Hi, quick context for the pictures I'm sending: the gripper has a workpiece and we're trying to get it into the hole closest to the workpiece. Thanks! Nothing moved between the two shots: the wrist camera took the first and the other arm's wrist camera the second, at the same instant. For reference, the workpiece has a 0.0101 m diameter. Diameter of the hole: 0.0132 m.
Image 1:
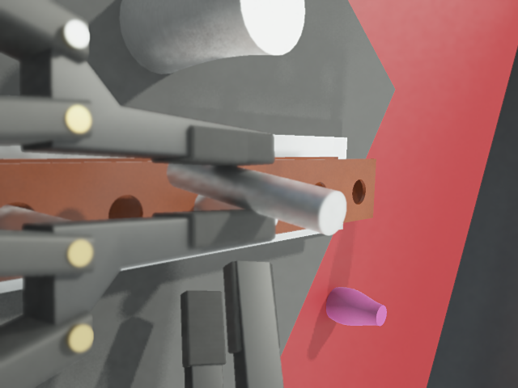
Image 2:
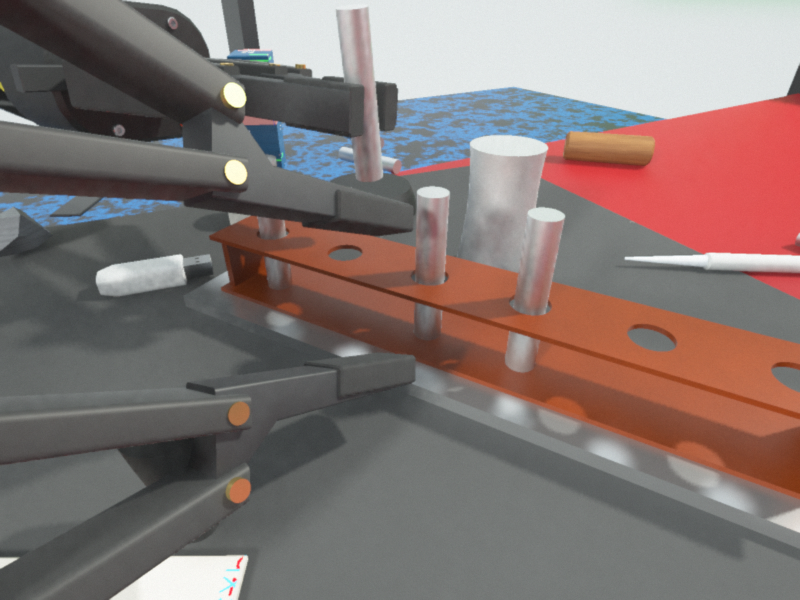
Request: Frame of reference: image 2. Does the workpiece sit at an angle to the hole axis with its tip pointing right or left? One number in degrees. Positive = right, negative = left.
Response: 4
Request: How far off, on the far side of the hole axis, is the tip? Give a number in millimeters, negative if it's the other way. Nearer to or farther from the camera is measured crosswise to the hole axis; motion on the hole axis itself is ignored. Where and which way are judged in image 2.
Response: 12.1
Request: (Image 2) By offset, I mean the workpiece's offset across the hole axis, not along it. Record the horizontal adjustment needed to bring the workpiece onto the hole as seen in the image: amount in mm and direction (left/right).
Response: 10.3 mm left
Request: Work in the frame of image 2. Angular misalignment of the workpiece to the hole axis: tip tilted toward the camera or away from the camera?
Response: away
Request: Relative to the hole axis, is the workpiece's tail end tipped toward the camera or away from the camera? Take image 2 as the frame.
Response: toward
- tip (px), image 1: (180, 170)
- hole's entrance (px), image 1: (126, 215)
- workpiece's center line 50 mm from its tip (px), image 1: (319, 209)
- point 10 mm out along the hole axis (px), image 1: (144, 218)
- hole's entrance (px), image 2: (345, 252)
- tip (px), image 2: (369, 176)
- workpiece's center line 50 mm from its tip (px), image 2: (353, 21)
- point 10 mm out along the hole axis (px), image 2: (343, 227)
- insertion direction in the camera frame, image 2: [0.00, 0.84, 0.54]
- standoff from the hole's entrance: 24.8 mm
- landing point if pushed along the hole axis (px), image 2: (371, 237)
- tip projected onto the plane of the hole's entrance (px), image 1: (130, 165)
